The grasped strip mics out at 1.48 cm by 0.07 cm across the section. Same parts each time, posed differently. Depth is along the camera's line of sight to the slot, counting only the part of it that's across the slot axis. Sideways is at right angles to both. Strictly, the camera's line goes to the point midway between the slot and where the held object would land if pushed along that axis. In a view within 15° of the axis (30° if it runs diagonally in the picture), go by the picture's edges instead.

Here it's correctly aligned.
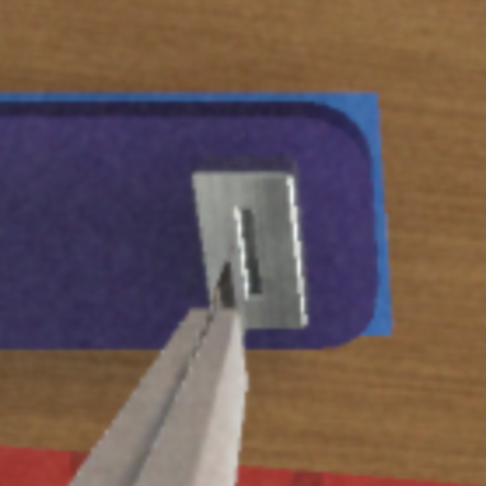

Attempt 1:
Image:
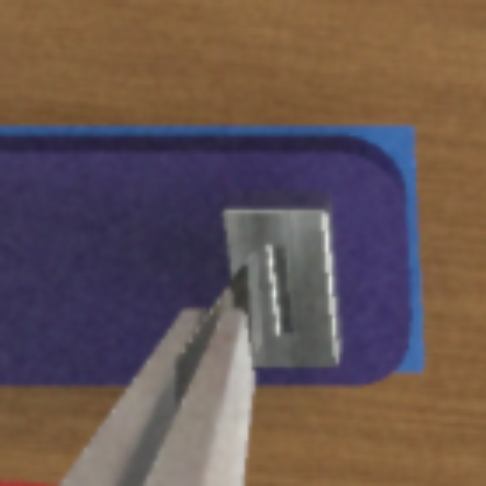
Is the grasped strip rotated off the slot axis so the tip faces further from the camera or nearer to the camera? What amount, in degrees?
6 deg further
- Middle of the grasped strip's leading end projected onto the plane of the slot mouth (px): (259, 291)
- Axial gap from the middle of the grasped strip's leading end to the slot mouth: 1.3 mm

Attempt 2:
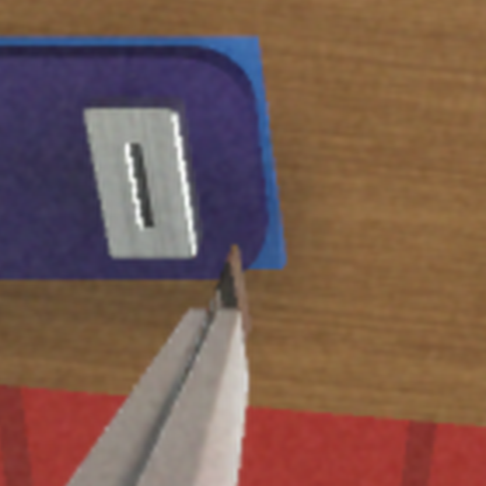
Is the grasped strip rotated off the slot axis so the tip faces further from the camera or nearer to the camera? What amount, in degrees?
1 deg nearer
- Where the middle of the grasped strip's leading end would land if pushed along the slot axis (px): (272, 196)
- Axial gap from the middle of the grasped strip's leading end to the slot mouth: 23.6 mm

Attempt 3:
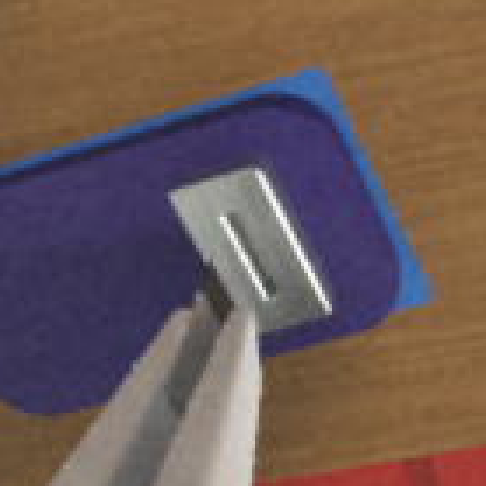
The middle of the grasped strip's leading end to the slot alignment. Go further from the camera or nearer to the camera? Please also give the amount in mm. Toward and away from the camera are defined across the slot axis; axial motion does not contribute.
0.5 mm further
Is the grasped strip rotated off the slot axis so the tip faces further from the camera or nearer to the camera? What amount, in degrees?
1 deg further
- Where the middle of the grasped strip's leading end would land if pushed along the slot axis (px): (249, 253)
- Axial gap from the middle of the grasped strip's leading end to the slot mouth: 8.2 mm

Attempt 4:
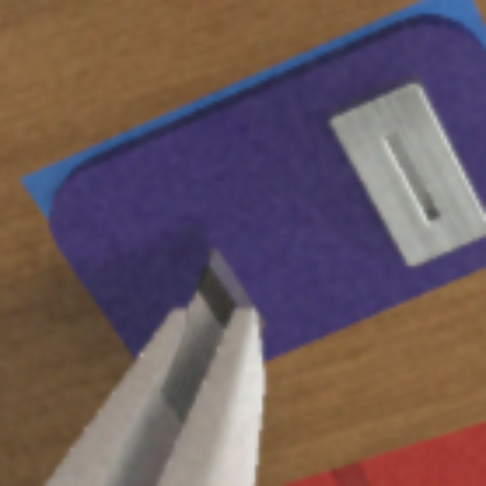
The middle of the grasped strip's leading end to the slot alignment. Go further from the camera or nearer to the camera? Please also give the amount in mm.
13.3 mm nearer
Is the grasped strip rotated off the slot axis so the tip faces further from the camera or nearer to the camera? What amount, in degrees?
5 deg nearer
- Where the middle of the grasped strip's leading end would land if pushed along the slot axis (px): (247, 247)
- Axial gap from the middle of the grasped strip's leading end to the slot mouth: 11.0 mm

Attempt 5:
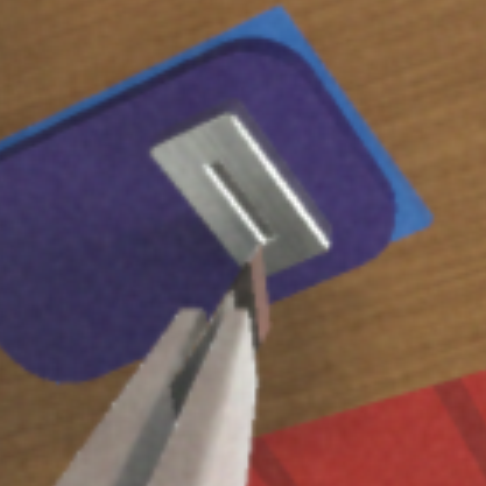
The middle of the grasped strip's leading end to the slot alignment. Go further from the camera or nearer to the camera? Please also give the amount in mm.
3.3 mm nearer
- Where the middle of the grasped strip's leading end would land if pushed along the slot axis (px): (278, 228)
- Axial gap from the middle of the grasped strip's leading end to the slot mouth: 13.6 mm

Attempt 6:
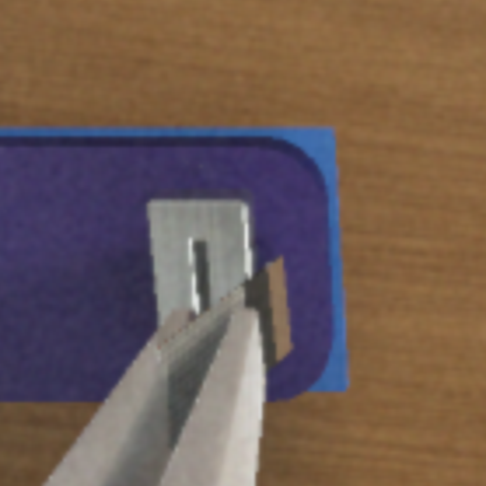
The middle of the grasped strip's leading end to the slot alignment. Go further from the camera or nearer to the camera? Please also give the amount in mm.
6.9 mm further
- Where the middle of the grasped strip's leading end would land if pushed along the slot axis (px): (292, 283)
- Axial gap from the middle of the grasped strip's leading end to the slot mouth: 6.1 mm

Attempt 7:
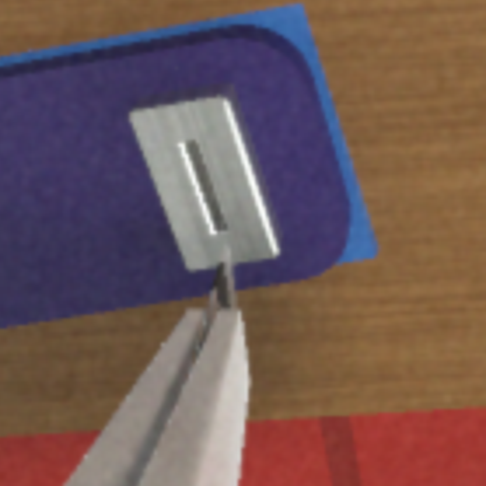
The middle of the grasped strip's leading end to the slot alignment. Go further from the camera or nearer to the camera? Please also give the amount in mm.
8.0 mm nearer
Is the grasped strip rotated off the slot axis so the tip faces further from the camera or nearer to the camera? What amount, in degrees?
1 deg further
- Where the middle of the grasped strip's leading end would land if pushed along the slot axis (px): (245, 247)
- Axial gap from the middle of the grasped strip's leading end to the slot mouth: 9.7 mm
